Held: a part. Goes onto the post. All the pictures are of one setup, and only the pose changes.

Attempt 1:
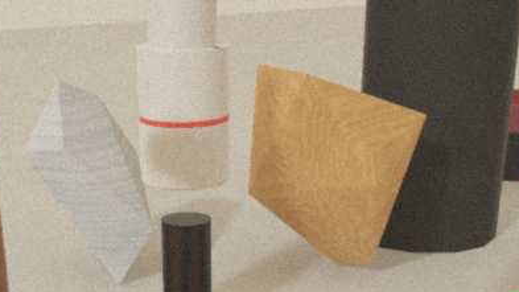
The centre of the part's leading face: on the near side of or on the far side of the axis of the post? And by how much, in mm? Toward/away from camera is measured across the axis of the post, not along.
0.0 mm

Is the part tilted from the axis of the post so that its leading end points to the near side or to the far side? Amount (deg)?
0.0 degrees

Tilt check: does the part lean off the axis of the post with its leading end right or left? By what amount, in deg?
0.0 degrees
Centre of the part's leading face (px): [185, 179]
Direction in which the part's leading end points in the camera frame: [0.02, 0.91, 0.41]

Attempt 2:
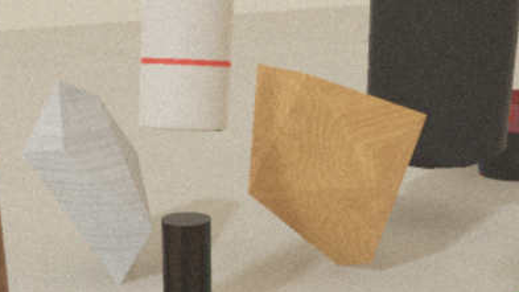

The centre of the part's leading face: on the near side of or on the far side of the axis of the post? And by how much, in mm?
Far side, 1.6 mm

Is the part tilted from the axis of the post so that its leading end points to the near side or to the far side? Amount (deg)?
Near side, 8.6 degrees

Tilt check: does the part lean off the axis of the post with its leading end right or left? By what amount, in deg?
Left, 3.4 degrees
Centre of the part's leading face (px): [183, 128]
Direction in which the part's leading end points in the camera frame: [-0.04, 0.96, 0.27]

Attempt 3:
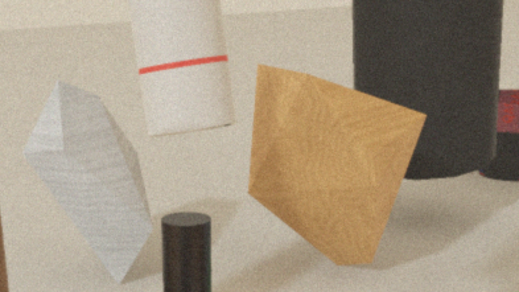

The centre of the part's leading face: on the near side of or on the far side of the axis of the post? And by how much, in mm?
Far side, 1.2 mm

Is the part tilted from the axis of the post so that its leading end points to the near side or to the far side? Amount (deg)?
Near side, 9.7 degrees

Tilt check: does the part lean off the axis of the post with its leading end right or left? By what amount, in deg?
Right, 7.4 degrees
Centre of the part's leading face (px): [192, 130]
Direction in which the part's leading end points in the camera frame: [0.15, 0.96, 0.24]

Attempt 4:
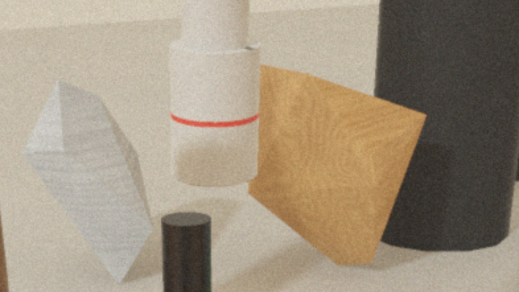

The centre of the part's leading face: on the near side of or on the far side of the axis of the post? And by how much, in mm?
Far side, 4.3 mm

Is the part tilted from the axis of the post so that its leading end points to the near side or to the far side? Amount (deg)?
Far side, 4.0 degrees

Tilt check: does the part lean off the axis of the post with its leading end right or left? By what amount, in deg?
Left, 0.7 degrees
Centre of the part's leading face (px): [214, 174]
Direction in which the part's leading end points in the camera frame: [0.01, 0.88, 0.47]

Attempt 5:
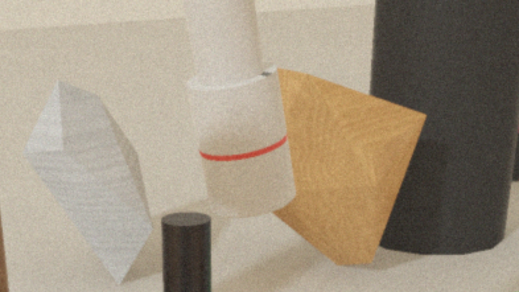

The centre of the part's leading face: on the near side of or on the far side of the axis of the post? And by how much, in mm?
Far side, 1.6 mm

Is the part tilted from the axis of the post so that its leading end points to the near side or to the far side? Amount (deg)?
Far side, 5.6 degrees

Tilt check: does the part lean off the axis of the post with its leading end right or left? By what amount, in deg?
Right, 9.9 degrees
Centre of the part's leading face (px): [253, 201]
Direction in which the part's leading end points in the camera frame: [0.20, 0.85, 0.48]

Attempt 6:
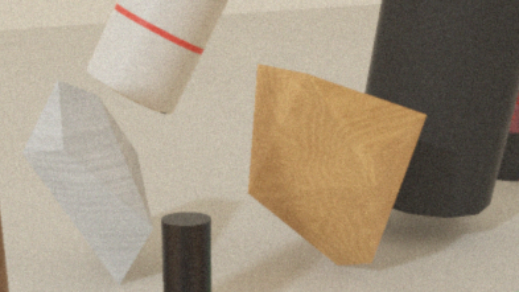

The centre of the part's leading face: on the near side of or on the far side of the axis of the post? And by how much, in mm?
Near side, 8.0 mm

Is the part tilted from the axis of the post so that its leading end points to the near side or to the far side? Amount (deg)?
Near side, 2.4 degrees

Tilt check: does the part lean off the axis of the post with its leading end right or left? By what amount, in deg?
Left, 28.0 degrees
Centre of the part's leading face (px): [129, 92]
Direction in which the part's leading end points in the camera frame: [-0.45, 0.83, 0.32]

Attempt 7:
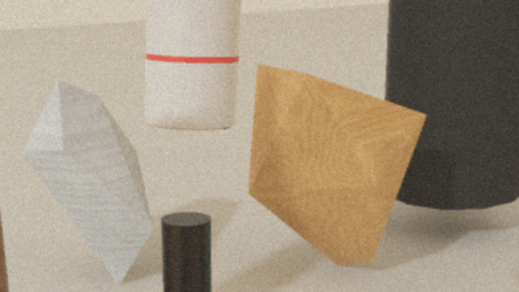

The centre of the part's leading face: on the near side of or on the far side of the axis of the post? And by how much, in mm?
Near side, 2.3 mm

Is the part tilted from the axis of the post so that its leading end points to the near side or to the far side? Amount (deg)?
Near side, 4.3 degrees

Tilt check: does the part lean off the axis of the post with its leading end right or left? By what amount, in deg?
Left, 2.8 degrees
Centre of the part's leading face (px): [190, 124]
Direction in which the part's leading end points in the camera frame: [-0.03, 0.94, 0.34]
